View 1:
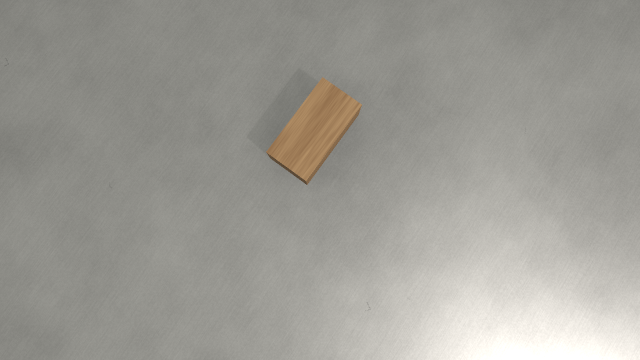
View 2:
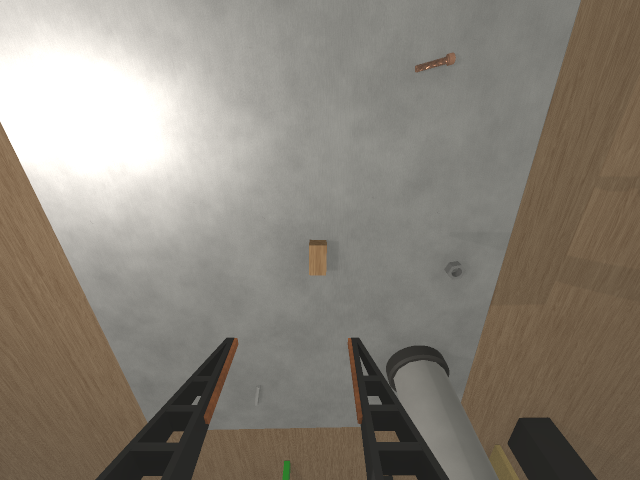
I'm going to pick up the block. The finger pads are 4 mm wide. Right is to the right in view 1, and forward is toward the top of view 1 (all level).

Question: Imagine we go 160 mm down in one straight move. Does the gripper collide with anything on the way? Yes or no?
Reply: No
